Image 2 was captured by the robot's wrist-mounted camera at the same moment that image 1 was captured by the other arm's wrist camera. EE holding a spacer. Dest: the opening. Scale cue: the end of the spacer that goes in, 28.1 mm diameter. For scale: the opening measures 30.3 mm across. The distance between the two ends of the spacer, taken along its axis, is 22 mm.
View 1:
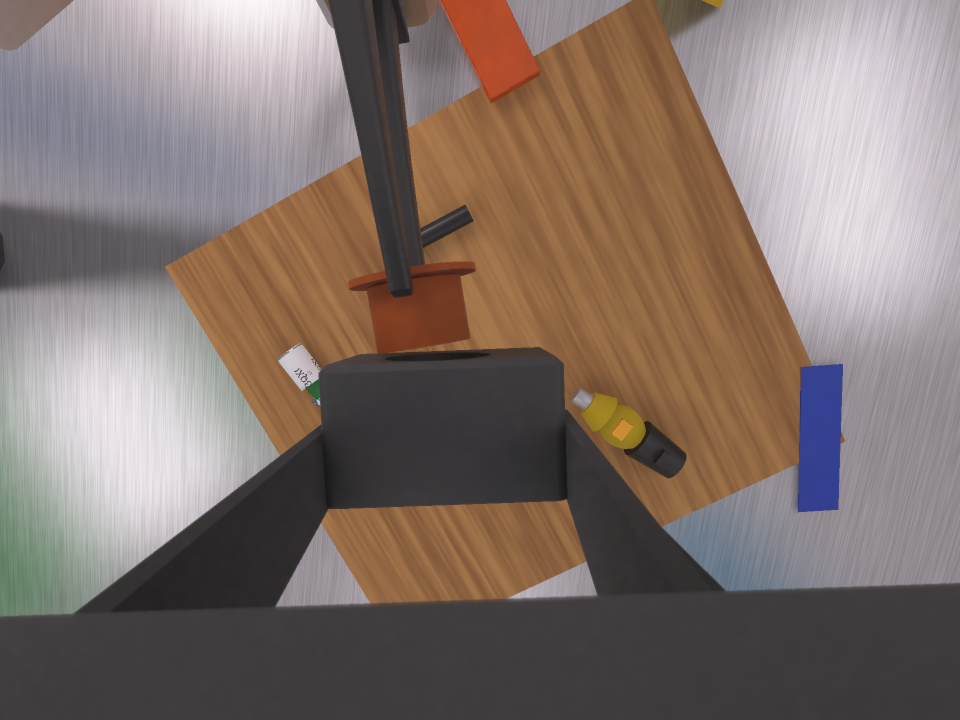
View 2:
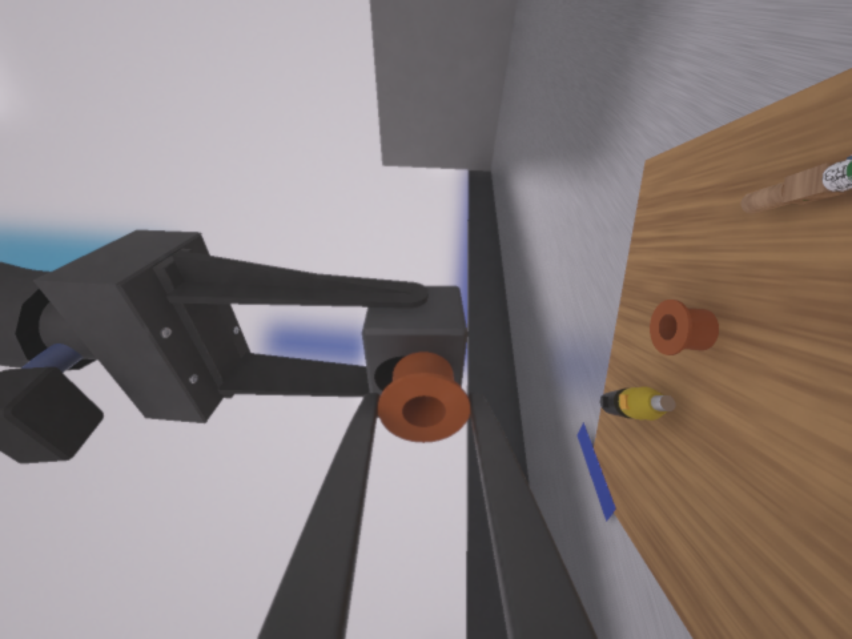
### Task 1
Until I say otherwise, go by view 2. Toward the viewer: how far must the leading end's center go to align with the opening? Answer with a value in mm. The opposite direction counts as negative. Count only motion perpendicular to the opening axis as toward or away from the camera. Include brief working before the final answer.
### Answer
View 2: leading end at (423, 376), opening at (405, 378)
View 1: leading end at (424, 345), opening at (438, 356)
Let g be the gap along the axis, d the offset away from view 2's camera, and s the offset to the right in view 2
s ≈ 8.5 mm
In view 2 it looks -1.5 mm out along the axis: 0.75 g + 0.66 d - 0.02 s = -1.5
In view 1 it looks -4.1 mm across the axis (right is positive): 0.99 d + 0.11 s = -4.1
Solving: g = 2.7 mm, d = -5.1 mm
Final answer: -5.1
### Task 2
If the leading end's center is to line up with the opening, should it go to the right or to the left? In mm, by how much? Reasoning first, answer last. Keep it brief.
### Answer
Leading end at (423, 376), opening at (405, 378)
Gap along the axis ≈ 2.7 mm
Pushed straight in, it lands at (423, 371)
Its miss has a component of 17.7 px to the right
Scale that way ≈ 2.08 px/mm
Offset = 17.7 / 2.08 = 8.5 mm
Final answer: Left, 8.5 mm
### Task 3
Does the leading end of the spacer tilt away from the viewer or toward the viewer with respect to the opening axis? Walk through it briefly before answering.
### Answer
If it were straight, the spacer would be seen about 48° from end-on
It's seen about 41° from end-on
Its back end leans 48 - 41 = 7° toward the viewer, so its leading end points away from the viewer
Final answer: Away
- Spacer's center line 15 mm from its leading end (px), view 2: (423, 399)
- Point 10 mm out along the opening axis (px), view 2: (404, 395)
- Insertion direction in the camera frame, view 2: [0.01, -0.59, 0.81]
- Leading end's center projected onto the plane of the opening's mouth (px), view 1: (424, 354)
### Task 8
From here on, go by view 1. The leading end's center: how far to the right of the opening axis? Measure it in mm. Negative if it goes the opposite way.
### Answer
-3.9
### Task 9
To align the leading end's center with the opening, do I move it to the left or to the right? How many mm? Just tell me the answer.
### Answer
Right, 3.9 mm
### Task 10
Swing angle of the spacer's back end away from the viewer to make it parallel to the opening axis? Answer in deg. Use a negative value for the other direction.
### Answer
-1
